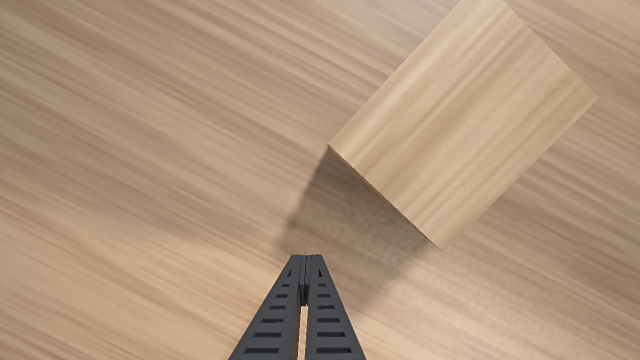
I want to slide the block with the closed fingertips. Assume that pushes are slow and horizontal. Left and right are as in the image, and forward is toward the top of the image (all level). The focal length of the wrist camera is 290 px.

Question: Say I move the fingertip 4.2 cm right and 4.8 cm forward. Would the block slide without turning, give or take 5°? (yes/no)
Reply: yes

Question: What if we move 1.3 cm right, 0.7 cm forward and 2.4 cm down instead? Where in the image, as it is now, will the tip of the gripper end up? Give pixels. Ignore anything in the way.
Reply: (334, 237)

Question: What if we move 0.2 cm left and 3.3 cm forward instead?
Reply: (302, 195)

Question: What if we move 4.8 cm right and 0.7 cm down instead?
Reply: (404, 261)

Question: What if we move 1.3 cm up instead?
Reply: (305, 277)

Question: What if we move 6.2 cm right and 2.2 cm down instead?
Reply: (424, 251)

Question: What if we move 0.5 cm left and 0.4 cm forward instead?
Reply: (296, 258)
